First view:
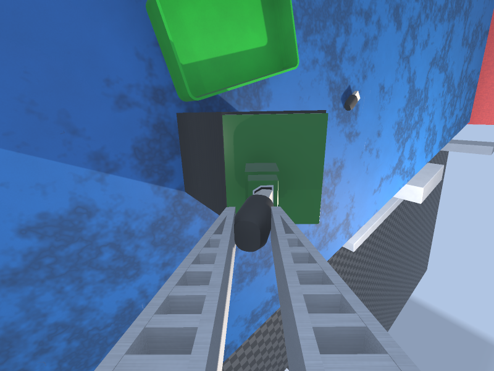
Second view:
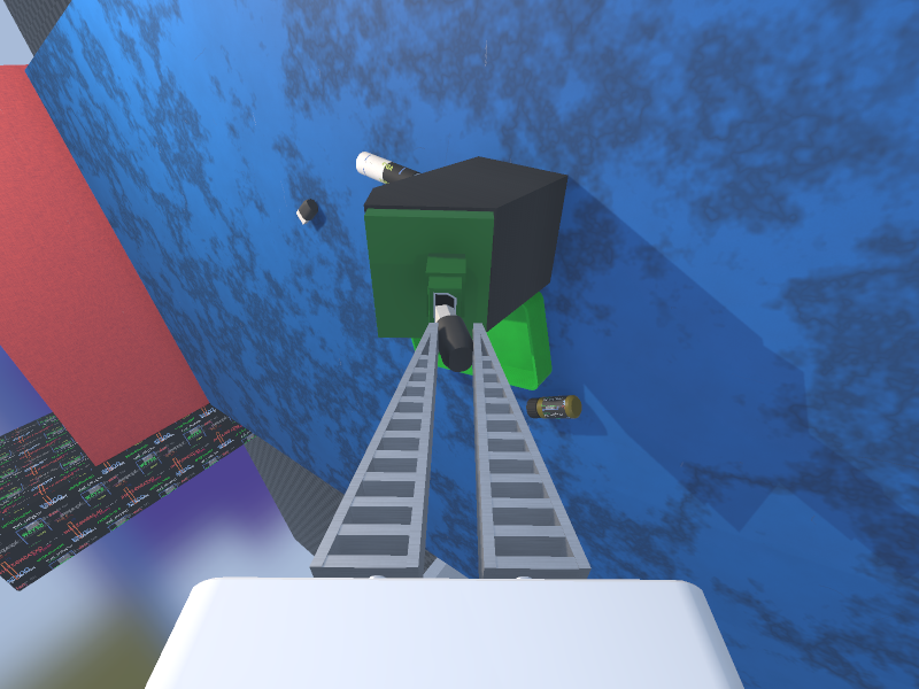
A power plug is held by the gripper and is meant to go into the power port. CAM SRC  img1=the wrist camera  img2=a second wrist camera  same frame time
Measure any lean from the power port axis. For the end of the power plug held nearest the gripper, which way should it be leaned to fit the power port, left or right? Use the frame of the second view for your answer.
left
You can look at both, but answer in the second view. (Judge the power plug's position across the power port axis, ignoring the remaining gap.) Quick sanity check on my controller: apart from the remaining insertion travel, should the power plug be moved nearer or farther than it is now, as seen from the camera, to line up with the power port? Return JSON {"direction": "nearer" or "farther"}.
{"direction": "nearer"}
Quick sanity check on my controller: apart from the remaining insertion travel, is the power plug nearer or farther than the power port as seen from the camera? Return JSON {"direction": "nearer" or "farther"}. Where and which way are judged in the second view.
{"direction": "farther"}
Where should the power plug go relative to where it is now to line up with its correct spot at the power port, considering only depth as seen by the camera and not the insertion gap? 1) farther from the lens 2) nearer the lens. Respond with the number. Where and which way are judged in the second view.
2
